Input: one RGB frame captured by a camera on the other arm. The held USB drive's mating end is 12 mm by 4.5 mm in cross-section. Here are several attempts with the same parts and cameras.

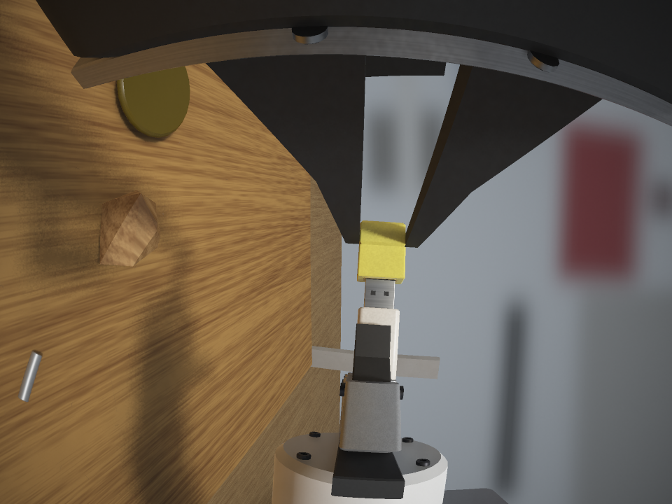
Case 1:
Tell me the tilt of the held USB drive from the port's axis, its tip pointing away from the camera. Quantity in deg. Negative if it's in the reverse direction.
0

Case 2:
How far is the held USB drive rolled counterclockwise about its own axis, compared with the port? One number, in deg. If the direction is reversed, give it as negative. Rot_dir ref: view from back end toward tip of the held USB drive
0

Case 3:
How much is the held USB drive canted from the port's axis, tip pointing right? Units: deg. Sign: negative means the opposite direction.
0

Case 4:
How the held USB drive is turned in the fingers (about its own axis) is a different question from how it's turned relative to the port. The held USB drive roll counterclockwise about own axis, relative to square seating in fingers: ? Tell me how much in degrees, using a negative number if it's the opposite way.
0

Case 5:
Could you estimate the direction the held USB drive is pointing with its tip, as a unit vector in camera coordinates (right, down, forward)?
[0.08, -0.95, 0.31]

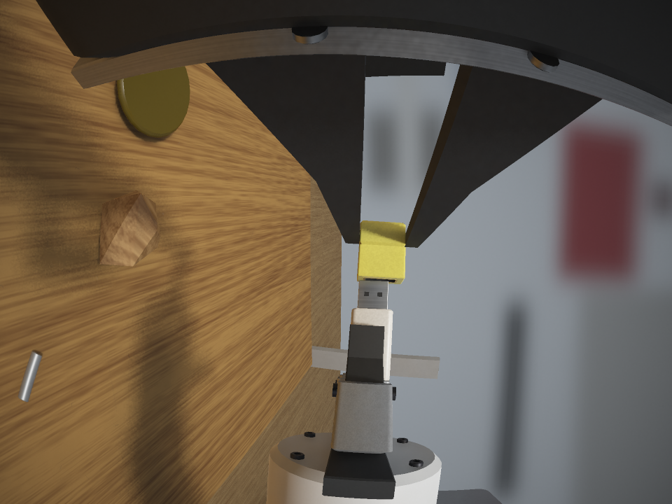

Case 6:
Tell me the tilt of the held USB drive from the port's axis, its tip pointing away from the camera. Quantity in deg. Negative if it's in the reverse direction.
1

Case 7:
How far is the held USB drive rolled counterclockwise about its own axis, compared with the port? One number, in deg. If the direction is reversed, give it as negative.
5

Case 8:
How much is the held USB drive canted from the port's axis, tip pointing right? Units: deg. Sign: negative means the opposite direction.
0

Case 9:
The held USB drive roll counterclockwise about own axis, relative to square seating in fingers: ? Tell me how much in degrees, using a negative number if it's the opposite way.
5

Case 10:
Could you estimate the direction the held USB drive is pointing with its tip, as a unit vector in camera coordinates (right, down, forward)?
[0.08, -0.94, 0.33]

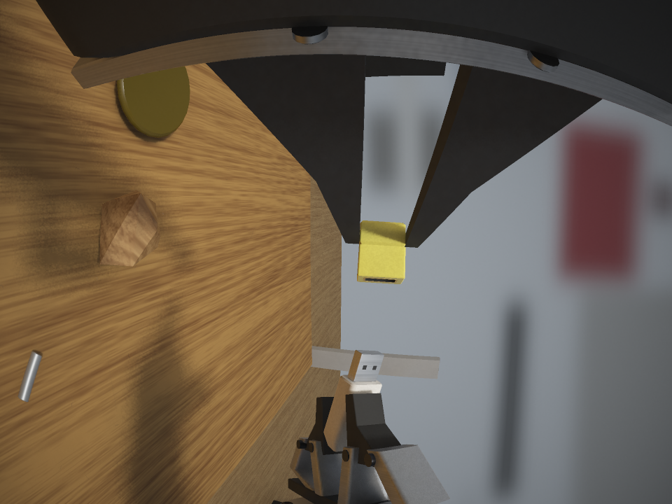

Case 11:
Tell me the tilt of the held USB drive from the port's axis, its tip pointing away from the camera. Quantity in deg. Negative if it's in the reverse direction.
-15

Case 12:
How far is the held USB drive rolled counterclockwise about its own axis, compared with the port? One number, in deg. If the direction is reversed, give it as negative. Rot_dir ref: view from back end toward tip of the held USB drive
-39

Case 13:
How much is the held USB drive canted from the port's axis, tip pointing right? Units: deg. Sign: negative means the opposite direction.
12

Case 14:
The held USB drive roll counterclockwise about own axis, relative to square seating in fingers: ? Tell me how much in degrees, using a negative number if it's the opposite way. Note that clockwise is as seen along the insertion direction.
-11

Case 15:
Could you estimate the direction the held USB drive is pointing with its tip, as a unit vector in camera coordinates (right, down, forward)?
[0.26, -0.97, 0.02]
